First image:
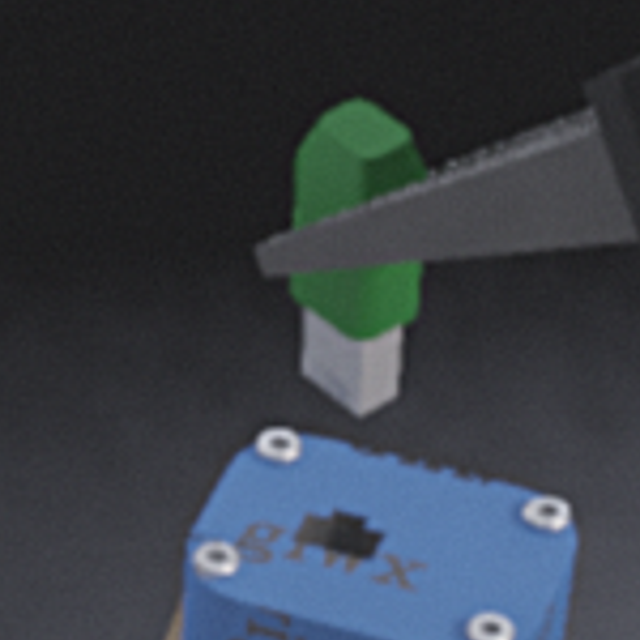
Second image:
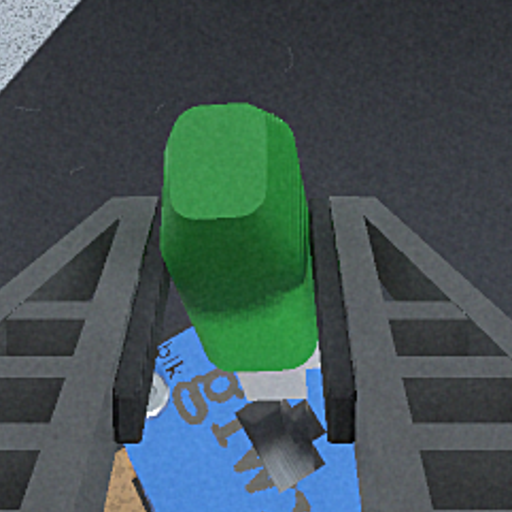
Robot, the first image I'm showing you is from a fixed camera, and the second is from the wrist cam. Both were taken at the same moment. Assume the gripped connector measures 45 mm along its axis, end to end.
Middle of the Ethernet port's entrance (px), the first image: (338, 536)
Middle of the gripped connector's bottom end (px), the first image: (349, 384)
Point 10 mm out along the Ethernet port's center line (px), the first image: (344, 482)
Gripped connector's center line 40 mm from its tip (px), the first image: (362, 158)
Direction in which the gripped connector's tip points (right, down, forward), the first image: [0.08, 0.67, 0.74]
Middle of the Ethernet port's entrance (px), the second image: (279, 438)
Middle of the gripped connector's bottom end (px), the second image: (276, 349)
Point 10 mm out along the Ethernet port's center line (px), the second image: (276, 411)
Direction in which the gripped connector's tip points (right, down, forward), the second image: [0.12, 0.60, 0.79]
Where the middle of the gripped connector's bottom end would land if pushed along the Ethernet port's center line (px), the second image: (285, 426)
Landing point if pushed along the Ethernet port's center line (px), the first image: (336, 529)
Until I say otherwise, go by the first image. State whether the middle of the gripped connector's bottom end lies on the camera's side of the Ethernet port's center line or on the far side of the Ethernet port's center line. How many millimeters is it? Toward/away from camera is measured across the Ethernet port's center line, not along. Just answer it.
Far side, 1.7 mm
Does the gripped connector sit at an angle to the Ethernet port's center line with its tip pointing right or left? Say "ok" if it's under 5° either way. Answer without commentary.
ok
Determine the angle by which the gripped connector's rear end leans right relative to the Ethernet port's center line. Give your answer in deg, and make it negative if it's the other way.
-2
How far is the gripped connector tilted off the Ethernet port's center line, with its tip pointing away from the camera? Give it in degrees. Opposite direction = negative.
4
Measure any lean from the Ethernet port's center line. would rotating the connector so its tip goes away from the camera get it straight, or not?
no
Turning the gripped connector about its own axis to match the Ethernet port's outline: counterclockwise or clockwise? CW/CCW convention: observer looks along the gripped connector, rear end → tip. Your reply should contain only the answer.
Counterclockwise
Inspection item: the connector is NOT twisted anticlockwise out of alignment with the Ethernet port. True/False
True
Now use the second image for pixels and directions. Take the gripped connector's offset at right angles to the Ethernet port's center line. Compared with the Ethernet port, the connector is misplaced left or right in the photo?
Right
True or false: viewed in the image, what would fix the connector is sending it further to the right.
False
